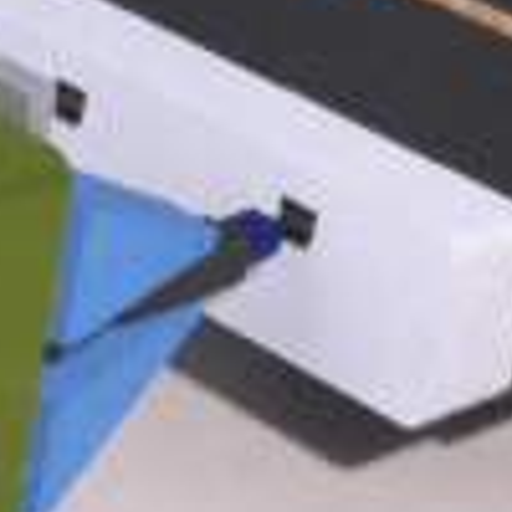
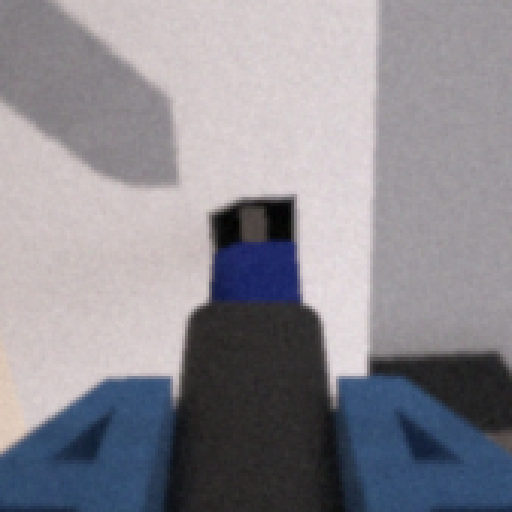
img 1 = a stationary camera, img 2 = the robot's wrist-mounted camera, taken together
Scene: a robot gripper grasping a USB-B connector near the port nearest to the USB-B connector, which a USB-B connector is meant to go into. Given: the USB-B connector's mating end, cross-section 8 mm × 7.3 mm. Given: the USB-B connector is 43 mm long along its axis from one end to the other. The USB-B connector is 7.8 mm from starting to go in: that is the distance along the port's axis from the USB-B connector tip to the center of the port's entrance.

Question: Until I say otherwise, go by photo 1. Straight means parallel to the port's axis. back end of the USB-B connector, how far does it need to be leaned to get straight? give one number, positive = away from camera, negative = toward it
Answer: +2°
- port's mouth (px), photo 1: (296, 224)
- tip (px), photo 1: (267, 232)
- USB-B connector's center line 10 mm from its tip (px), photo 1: (231, 246)
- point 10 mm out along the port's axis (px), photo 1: (259, 235)
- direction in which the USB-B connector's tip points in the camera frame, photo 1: [0.66, -0.24, 0.71]
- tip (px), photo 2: (254, 279)
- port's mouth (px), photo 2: (254, 241)
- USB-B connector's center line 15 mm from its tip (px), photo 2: (254, 391)
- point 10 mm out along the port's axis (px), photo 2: (255, 293)
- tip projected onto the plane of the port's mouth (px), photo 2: (253, 240)
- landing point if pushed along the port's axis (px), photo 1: (295, 224)
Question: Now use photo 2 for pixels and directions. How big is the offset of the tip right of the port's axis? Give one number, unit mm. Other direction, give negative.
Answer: 0.0
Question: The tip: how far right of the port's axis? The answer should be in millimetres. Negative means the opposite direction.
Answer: 0.0
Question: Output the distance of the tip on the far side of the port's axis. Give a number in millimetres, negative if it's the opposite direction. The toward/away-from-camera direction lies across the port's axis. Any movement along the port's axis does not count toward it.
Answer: -0.1
